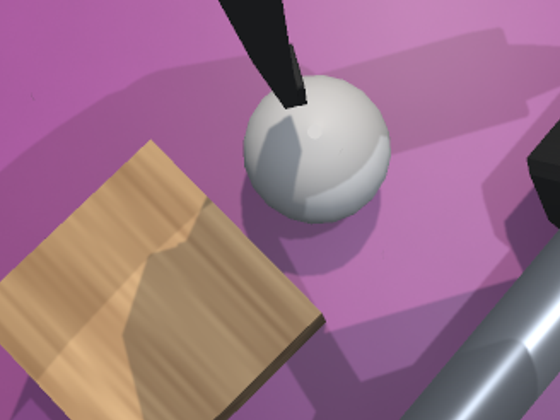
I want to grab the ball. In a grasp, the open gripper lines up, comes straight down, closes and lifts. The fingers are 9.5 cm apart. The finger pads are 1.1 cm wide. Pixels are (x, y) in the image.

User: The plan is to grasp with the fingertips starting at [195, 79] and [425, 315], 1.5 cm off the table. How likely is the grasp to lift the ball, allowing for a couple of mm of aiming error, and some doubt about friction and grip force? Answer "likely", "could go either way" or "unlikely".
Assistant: likely
